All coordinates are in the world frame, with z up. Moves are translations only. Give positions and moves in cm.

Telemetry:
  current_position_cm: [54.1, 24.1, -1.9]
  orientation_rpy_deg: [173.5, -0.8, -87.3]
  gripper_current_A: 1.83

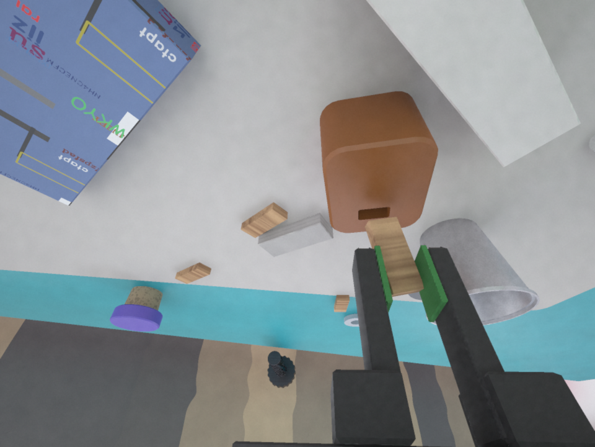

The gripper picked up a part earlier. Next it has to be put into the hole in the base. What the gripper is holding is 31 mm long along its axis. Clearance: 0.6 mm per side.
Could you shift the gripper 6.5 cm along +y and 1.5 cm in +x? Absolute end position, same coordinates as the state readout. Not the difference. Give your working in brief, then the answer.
Now at [54.1, 24.1, -1.9]
Move by [1.5, 6.5, 0.0]
x: 54.1 + 1.5 = 55.6
y: 24.1 + 6.5 = 30.6
z: -1.9 + 0.0 = -1.9
Answer: [55.6, 30.6, -1.9]
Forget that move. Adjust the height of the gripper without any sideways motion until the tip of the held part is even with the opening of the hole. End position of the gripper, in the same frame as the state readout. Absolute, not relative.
[54.1, 24.1, -2.6]
